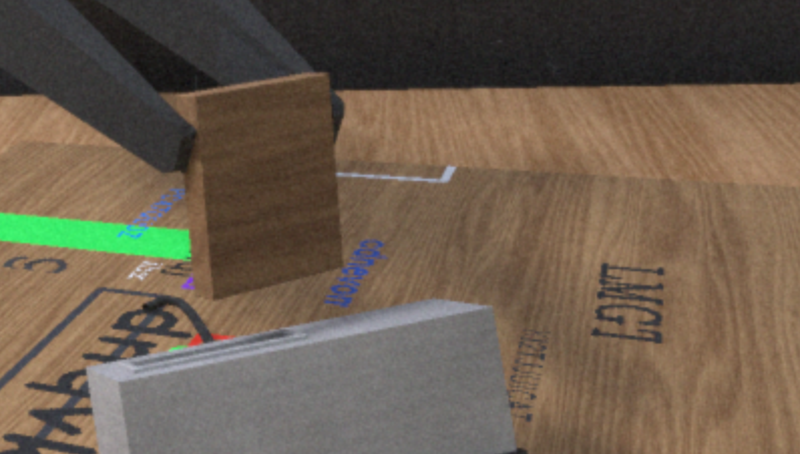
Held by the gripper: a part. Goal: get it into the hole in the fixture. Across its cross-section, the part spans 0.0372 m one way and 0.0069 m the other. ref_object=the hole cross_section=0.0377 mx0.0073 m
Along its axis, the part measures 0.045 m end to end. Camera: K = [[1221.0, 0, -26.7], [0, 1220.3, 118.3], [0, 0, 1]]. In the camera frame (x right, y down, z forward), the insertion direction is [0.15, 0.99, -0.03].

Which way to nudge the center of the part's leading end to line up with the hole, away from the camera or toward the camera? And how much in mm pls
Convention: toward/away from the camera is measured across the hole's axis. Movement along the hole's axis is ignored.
Unclear from this view: somewhere between 8.0 mm toward and 3.0 mm away. A closer look or another angle would help.

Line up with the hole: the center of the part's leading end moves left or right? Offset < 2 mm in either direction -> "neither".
Left

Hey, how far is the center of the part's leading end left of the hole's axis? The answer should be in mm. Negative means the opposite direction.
-15.0

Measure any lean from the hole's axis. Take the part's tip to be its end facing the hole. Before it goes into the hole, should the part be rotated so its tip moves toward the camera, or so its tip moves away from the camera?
It should be rotated so its tip moves toward the camera.

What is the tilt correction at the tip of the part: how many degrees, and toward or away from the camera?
8° toward the camera

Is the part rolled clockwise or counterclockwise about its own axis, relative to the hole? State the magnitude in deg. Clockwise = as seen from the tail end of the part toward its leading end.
Counterclockwise, 13 deg
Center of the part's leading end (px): (270, 281)
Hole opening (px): (212, 347)
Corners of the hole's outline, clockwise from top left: (127, 361), (281, 330), (296, 334), (138, 365)
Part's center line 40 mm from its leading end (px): (255, 106)
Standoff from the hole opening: 12.1 mm
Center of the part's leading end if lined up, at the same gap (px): (203, 293)
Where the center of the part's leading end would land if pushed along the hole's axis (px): (279, 334)
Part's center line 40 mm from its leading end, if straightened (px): (242, 107)
